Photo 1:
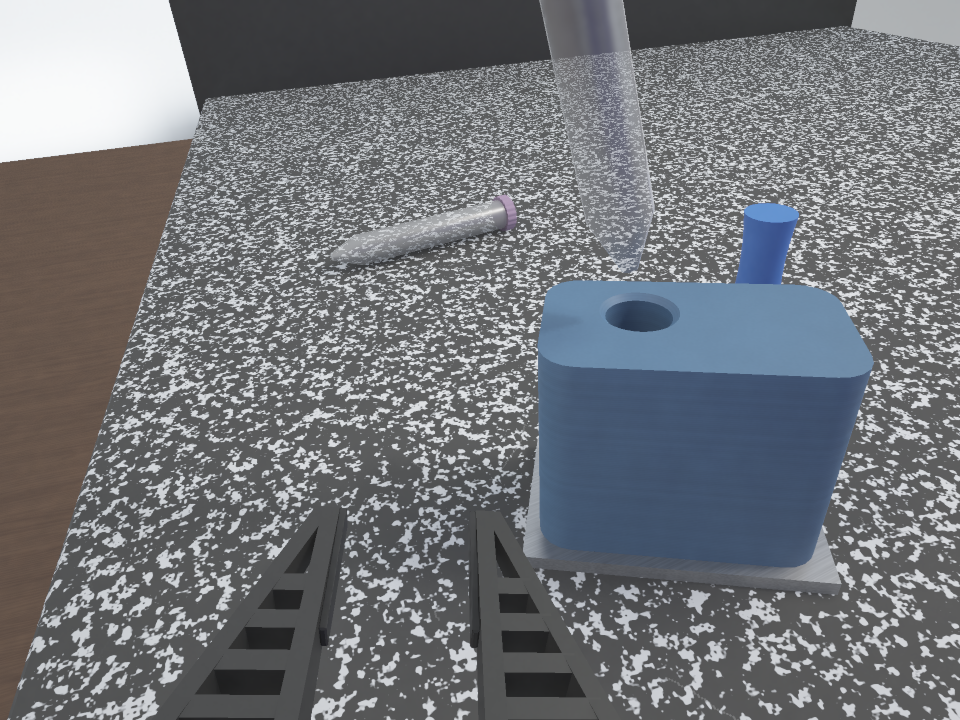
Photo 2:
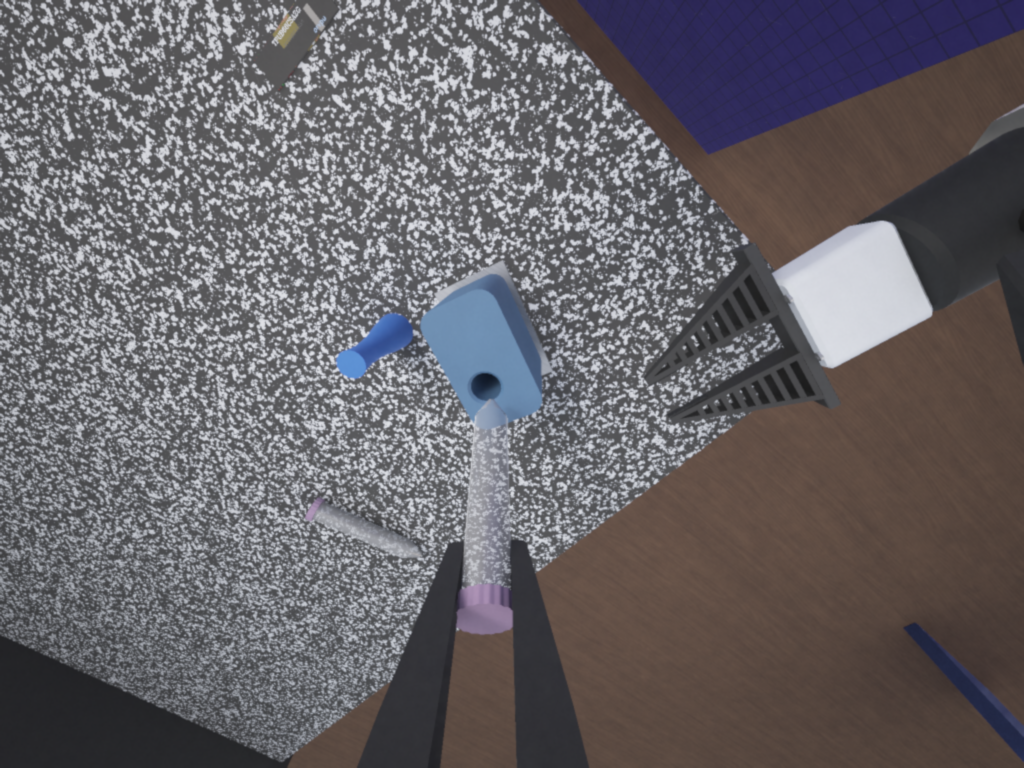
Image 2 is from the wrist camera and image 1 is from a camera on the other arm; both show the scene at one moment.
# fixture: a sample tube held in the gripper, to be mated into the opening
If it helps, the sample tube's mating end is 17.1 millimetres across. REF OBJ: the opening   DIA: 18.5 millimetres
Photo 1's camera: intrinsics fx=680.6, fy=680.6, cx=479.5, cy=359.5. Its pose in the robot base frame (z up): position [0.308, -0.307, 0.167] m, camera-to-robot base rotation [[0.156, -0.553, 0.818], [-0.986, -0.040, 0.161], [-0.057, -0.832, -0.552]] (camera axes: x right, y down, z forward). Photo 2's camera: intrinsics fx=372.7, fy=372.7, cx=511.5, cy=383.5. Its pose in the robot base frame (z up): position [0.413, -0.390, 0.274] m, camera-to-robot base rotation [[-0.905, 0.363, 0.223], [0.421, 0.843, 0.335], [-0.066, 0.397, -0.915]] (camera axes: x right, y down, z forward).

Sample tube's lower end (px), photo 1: [629, 269]
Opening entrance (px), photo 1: [639, 311]
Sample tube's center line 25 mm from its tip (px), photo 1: [613, 177]
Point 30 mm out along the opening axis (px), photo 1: [647, 208]
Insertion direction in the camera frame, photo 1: [0.06, 0.83, 0.55]
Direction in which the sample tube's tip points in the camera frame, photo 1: [0.27, 0.82, 0.50]
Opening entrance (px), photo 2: [485, 388]
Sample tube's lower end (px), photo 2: [491, 401]
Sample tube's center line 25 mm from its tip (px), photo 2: [490, 431]
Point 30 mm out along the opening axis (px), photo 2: [478, 411]
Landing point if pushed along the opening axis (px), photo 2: [494, 390]
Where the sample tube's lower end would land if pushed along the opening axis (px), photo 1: [626, 318]
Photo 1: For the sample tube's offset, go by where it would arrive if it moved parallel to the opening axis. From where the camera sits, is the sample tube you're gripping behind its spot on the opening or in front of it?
In front
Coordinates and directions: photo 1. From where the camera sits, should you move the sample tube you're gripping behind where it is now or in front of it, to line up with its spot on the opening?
Behind
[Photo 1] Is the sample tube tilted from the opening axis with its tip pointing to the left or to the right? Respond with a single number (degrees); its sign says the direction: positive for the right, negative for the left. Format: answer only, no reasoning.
13
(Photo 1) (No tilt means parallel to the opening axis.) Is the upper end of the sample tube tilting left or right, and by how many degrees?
Left, 13 degrees
